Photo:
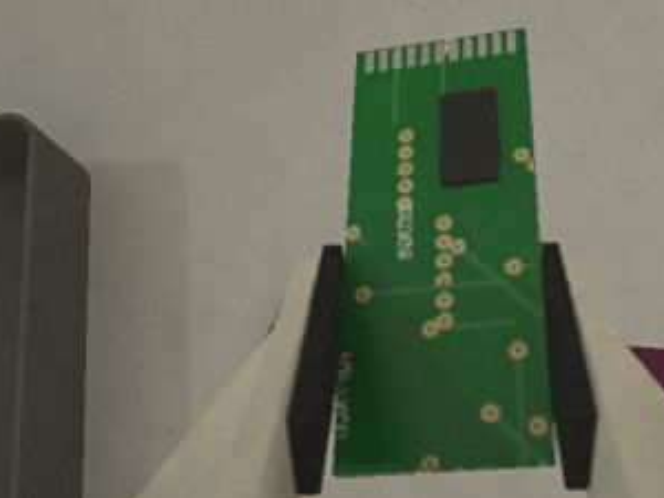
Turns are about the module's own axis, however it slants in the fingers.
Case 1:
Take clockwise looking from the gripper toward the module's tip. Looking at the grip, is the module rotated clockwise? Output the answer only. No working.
No

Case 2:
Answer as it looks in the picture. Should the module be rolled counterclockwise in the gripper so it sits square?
No
